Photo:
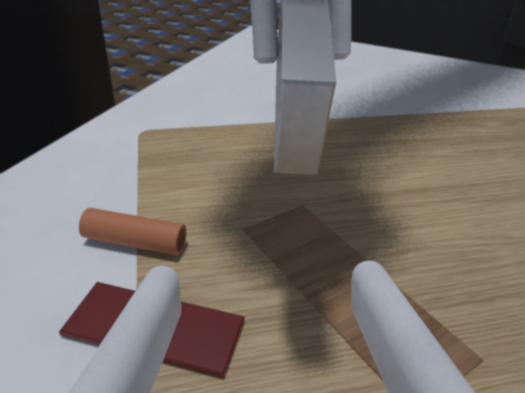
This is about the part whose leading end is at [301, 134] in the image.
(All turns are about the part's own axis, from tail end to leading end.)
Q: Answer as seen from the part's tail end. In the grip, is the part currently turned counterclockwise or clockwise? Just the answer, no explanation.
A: Counterclockwise
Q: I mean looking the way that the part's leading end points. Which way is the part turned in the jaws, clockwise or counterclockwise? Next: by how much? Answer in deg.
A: Counterclockwise, 7 degrees
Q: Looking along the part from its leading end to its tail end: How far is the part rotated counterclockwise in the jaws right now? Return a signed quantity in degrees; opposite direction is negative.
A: -7
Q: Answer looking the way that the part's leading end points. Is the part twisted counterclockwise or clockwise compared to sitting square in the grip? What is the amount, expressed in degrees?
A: Counterclockwise, 7 degrees
